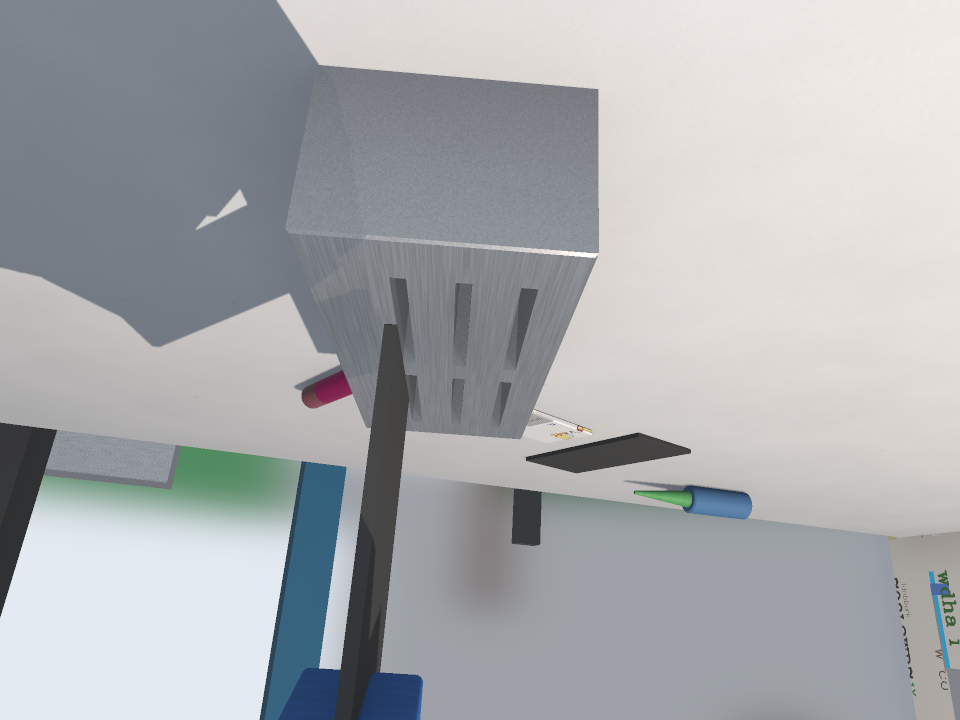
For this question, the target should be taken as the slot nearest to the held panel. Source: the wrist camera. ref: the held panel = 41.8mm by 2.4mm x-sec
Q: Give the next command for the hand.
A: It's lined up and straight, so slide it straight in.
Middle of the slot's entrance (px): (404, 326)
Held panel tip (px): (398, 365)
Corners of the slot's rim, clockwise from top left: (388, 277), (406, 278), (415, 362), (402, 361)
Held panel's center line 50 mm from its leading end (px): (368, 627)
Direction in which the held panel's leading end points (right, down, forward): [0.06, -0.93, 0.37]
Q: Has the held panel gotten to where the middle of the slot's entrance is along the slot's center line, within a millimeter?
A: No
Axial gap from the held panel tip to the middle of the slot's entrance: 9 mm
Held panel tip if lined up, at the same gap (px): (399, 366)
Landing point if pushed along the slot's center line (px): (403, 325)
